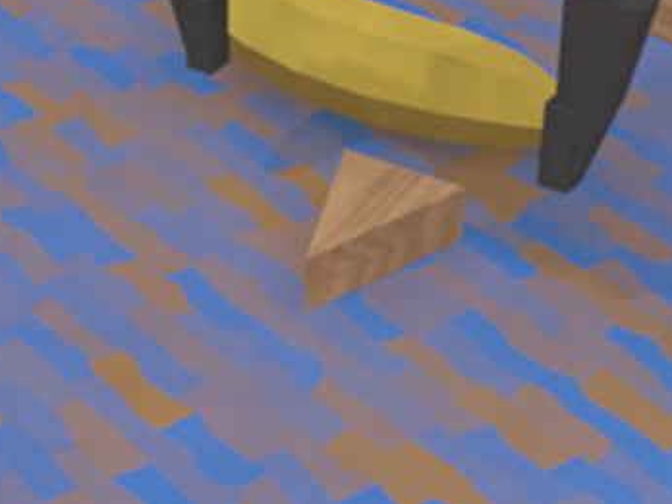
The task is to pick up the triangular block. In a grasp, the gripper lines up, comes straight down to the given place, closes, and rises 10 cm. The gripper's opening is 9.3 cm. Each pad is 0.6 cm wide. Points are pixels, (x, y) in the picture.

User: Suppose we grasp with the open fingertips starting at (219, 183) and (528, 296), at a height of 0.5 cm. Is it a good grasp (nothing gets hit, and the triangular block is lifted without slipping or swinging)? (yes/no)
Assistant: yes
